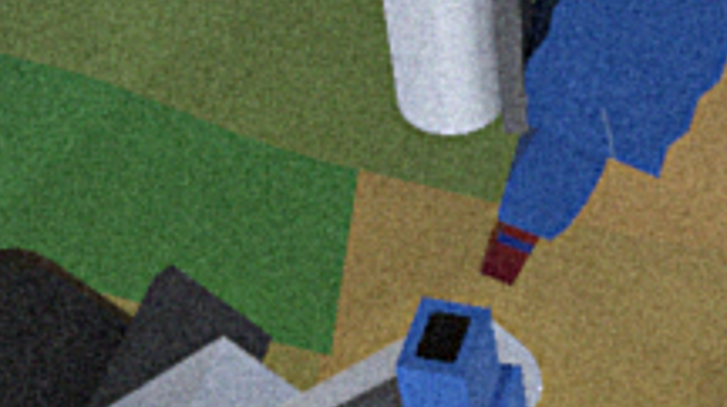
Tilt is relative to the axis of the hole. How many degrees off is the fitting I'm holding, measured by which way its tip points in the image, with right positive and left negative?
-22.0°
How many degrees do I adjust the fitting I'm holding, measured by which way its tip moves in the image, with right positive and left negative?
22.0°
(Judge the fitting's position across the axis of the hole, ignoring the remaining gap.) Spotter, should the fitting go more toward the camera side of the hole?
Yes
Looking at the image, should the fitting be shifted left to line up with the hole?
Yes
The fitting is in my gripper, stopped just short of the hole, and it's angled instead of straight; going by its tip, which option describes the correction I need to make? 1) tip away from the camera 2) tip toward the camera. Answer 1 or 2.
2
